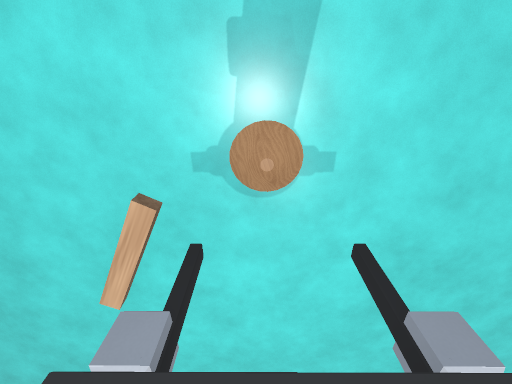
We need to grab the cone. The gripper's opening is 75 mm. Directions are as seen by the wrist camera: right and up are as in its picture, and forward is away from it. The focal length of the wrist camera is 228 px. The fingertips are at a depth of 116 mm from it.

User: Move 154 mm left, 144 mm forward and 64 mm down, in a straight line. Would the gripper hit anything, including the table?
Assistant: No
